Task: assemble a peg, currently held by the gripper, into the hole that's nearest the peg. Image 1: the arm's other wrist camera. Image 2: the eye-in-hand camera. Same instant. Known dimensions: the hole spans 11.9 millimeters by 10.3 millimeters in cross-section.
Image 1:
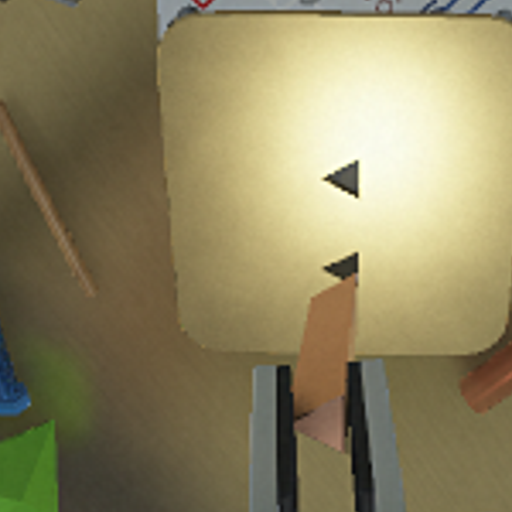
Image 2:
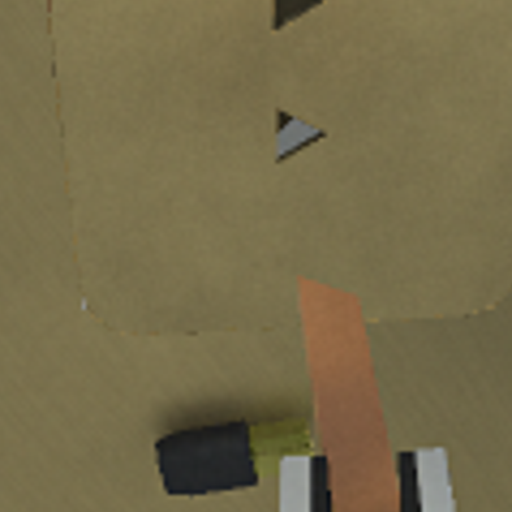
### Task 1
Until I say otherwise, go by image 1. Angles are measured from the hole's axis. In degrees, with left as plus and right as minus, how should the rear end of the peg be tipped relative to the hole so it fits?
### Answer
-2°

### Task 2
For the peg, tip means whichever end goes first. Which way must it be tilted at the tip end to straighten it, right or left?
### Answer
left

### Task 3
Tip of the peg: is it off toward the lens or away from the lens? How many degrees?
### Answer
Away from the lens, 12°

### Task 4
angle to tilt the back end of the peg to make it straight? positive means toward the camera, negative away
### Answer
-12°

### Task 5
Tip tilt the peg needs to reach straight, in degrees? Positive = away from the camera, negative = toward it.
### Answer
-12°

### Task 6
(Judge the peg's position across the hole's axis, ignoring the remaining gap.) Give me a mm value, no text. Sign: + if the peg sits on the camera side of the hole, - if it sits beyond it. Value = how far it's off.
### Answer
3.3
